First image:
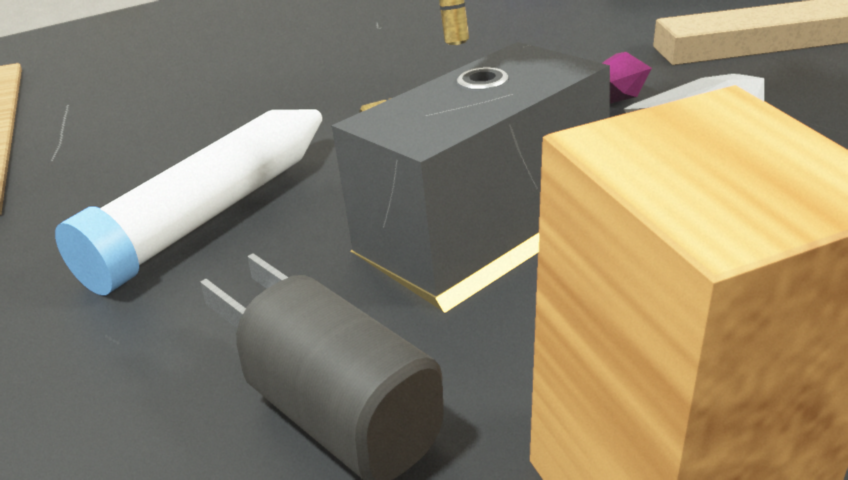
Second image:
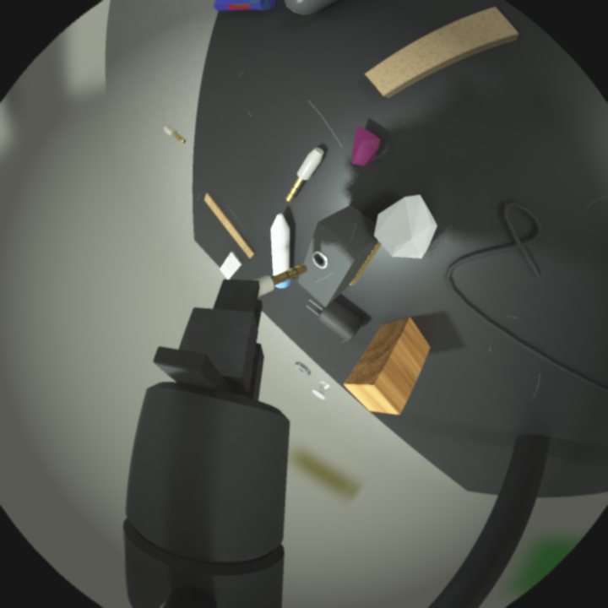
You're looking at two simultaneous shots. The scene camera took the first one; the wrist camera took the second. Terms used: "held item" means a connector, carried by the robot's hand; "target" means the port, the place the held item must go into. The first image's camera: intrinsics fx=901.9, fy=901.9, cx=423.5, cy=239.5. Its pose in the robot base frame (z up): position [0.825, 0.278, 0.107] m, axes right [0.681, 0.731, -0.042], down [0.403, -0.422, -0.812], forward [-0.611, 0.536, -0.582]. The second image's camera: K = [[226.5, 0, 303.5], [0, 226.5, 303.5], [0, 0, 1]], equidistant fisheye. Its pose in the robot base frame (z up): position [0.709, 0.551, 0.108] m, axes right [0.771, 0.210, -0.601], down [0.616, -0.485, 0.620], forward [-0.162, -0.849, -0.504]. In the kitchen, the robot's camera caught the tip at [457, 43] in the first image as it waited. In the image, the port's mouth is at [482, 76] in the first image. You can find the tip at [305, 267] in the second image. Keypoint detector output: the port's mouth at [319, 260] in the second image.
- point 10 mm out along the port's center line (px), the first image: [480, 40]
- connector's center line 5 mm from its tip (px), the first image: [454, 23]
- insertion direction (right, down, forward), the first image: [0.10, 0.84, 0.53]
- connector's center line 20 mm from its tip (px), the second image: [282, 277]
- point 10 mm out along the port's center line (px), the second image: [310, 267]
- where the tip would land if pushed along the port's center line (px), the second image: [314, 261]
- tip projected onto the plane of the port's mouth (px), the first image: [460, 79]
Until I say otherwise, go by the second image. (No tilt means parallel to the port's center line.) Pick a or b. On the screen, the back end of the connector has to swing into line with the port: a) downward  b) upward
a
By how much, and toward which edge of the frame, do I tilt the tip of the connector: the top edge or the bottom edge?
11° toward the top edge
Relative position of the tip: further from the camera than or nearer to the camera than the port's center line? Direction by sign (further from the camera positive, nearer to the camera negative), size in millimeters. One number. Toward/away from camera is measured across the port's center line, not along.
5.6
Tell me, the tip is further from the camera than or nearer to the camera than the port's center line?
further
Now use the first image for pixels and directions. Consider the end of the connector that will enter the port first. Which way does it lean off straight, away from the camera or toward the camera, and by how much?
Toward the camera, 11°
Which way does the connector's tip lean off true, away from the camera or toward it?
Toward
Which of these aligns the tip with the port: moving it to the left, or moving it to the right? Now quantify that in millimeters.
right, 5.9 mm
